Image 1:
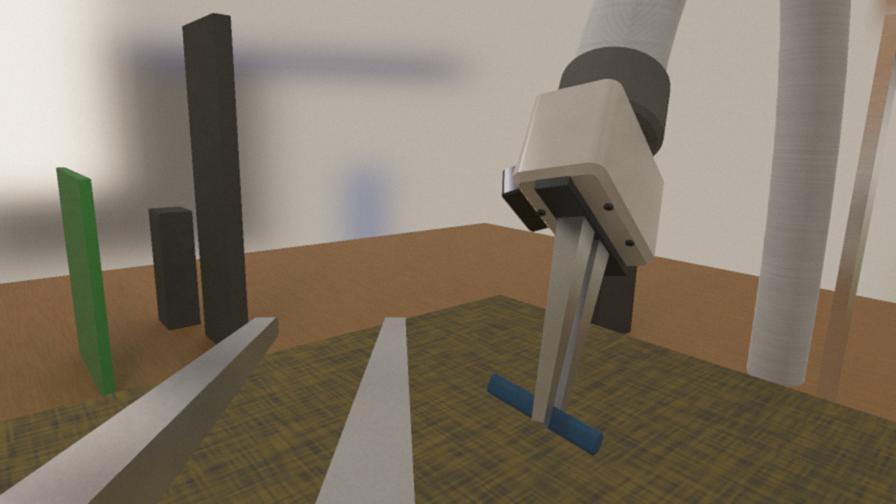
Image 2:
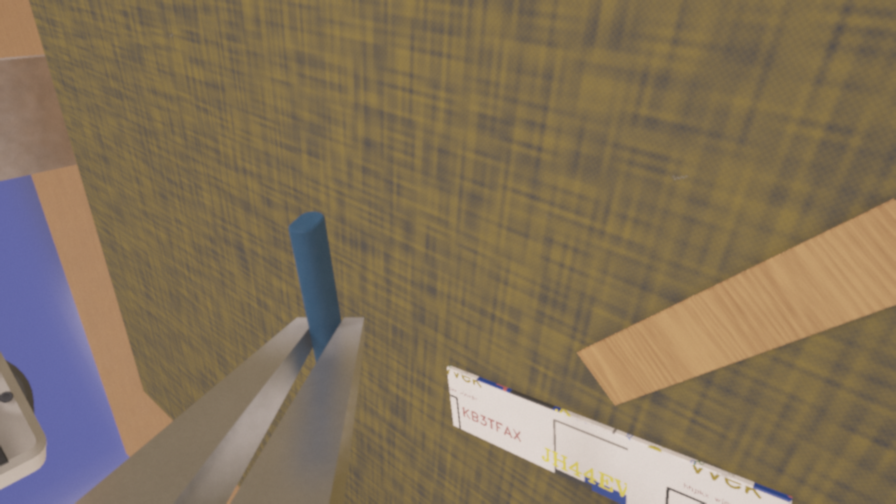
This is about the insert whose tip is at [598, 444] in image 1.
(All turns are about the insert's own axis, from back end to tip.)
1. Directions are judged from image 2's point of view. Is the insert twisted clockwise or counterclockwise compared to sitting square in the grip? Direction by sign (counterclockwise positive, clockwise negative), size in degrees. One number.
-17.7
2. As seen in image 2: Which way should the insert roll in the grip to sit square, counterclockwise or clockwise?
counterclockwise
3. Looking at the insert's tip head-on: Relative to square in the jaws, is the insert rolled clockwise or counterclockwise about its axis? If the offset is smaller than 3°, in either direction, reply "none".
counterclockwise
